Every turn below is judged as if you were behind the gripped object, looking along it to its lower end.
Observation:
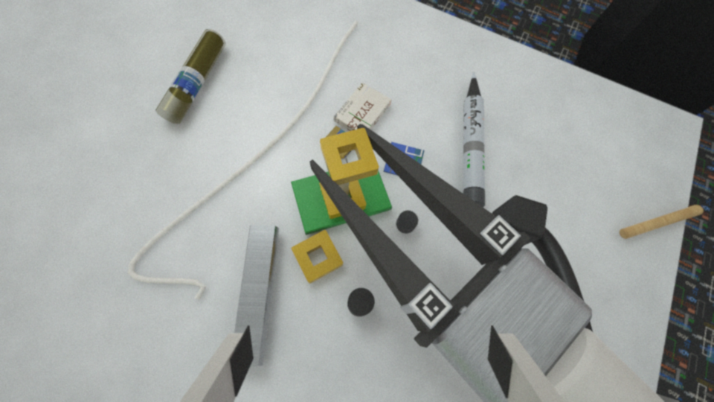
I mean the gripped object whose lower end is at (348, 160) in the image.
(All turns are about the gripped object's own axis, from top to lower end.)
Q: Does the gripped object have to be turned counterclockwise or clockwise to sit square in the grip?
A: Counterclockwise
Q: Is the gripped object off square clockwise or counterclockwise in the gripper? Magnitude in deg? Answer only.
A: Clockwise, 24°
